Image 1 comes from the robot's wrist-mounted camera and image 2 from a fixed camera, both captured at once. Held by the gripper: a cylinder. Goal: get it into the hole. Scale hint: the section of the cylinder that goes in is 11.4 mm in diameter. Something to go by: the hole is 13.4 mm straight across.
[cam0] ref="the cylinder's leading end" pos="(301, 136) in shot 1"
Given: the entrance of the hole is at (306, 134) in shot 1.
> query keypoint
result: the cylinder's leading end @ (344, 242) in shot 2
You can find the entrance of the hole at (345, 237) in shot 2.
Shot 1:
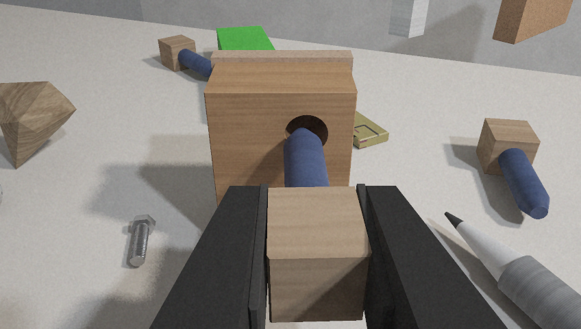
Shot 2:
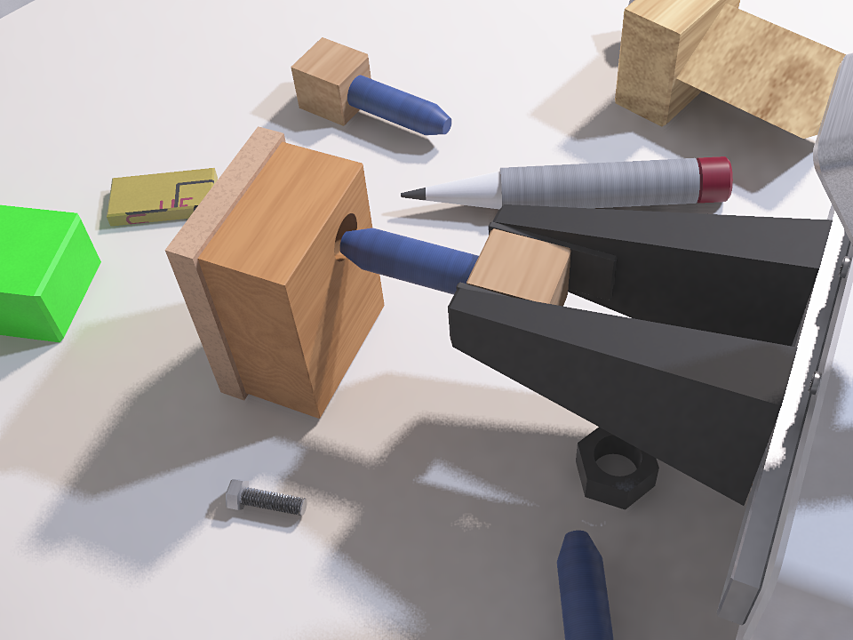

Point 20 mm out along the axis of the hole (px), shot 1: (308, 171)
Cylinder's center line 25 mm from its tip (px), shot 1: (306, 184)
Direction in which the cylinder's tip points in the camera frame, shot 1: [-0.03, -0.55, 0.83]
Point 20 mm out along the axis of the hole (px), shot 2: (414, 257)
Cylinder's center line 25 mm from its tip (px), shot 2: (431, 266)
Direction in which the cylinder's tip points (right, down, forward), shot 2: [-0.93, -0.26, 0.27]
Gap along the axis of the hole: 0.0002 m
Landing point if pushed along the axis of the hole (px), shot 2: (343, 242)
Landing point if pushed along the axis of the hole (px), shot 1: (301, 136)

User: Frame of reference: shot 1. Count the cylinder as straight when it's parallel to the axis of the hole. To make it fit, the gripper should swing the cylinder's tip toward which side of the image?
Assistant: Right

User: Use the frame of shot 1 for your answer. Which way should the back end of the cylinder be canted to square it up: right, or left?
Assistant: It should be canted left.

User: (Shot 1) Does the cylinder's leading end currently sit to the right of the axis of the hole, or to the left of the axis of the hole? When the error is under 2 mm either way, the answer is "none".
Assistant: none

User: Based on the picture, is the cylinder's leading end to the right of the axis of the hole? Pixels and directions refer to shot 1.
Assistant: No

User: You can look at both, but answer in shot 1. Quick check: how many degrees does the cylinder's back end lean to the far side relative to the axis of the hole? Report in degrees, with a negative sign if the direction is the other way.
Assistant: 0

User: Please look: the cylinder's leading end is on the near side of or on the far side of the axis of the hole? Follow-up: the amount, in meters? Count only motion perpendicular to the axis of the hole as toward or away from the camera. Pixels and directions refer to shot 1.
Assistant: 0.0004 m to the far side

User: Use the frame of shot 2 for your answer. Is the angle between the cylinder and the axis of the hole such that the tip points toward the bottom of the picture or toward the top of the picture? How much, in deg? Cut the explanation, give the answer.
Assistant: 1° down
